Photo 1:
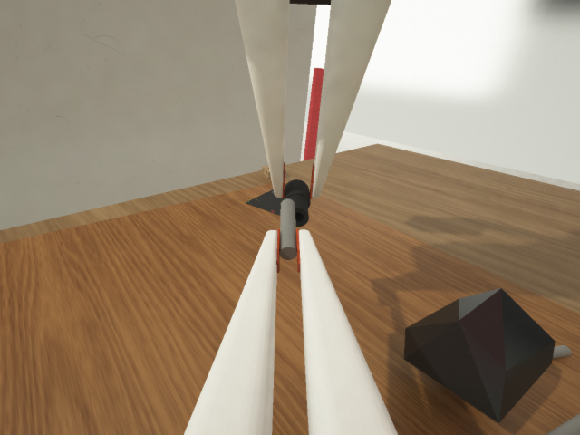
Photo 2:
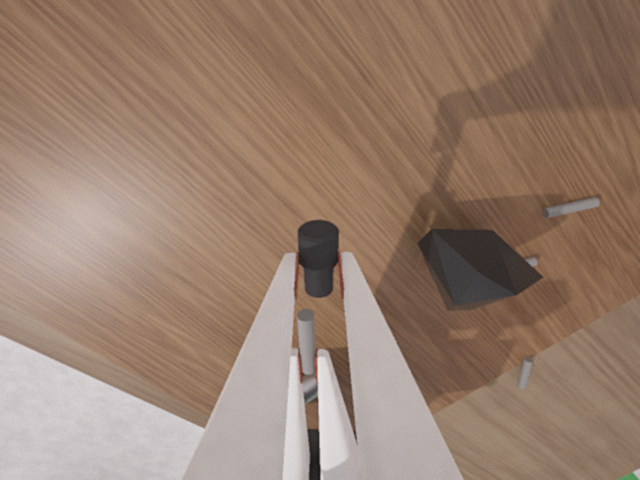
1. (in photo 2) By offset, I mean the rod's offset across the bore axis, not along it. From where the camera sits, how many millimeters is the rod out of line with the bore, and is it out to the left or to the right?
5.1 mm, to the left
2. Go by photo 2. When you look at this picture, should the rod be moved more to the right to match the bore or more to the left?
right
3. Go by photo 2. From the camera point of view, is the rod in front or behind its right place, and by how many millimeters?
In front, 9.5 mm
